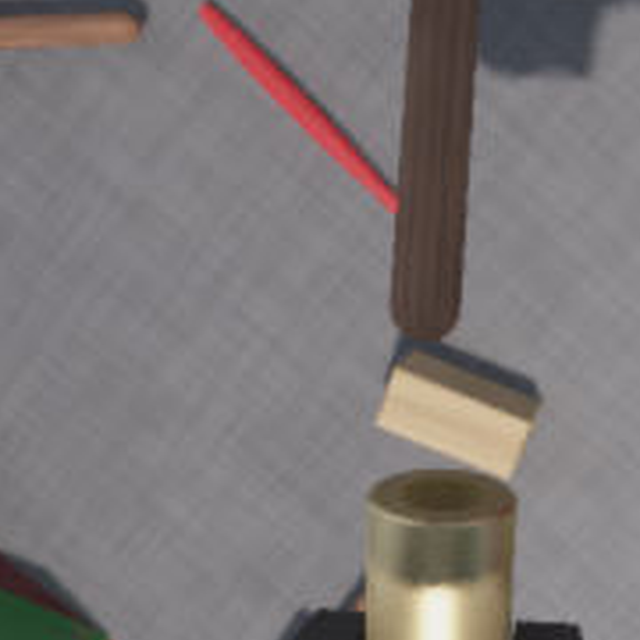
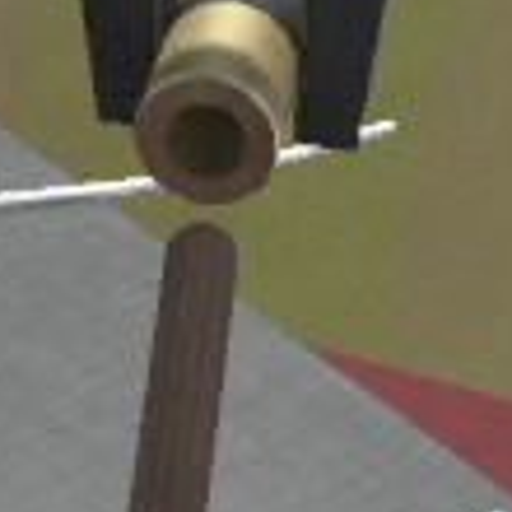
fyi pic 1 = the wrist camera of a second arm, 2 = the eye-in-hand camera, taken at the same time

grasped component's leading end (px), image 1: (423, 340)
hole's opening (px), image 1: (442, 494)
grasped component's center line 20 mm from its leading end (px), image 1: (436, 139)
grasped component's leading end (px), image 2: (206, 227)
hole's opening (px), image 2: (206, 142)
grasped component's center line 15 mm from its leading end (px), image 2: (186, 373)
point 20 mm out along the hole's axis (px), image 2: (174, 243)
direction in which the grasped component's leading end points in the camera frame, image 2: [0.07, -0.93, 0.37]
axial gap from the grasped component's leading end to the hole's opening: 15 mm
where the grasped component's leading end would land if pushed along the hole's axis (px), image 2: (228, 151)
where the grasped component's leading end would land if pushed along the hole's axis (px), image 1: (421, 490)
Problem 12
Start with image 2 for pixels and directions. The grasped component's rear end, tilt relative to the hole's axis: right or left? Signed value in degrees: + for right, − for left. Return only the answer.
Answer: 7.5
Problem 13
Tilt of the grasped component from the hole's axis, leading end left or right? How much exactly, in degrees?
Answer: left, 7.5°
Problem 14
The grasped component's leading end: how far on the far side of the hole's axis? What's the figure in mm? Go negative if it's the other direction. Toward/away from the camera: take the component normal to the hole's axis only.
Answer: 0
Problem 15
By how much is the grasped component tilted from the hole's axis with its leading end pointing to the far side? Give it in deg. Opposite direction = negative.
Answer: -29.4
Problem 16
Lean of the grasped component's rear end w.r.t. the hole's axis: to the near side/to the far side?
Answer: far side
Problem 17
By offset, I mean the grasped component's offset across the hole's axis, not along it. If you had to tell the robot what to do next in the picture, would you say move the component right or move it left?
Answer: I'd say move it left.
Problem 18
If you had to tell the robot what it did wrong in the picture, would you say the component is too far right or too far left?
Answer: I'd say it's too far right.
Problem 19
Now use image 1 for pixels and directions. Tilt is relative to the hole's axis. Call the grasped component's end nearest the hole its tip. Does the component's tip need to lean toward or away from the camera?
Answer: It needs to lean away from the camera.
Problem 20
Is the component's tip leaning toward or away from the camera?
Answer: It's leaning toward the camera.
